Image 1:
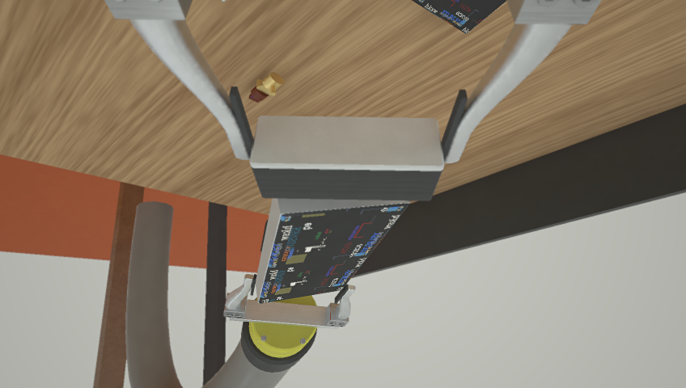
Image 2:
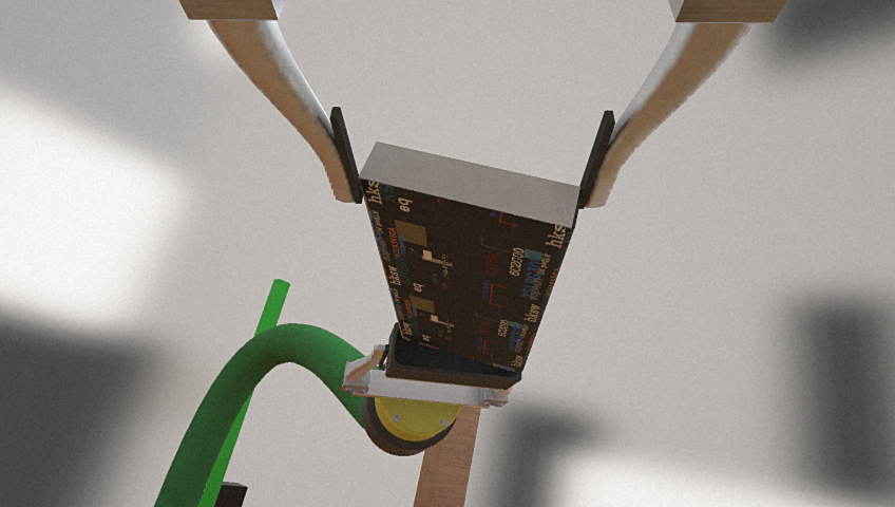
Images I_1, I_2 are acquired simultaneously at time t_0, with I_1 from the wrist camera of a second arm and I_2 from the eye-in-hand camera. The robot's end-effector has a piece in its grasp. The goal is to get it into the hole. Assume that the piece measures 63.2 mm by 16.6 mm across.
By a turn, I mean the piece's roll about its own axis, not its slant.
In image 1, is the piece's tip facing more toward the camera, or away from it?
Toward

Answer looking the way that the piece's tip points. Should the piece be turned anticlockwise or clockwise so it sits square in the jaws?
Anticlockwise

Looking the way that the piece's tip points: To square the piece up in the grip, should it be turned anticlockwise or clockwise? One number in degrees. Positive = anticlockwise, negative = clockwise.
15

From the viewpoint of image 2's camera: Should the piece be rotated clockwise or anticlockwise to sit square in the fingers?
Anticlockwise
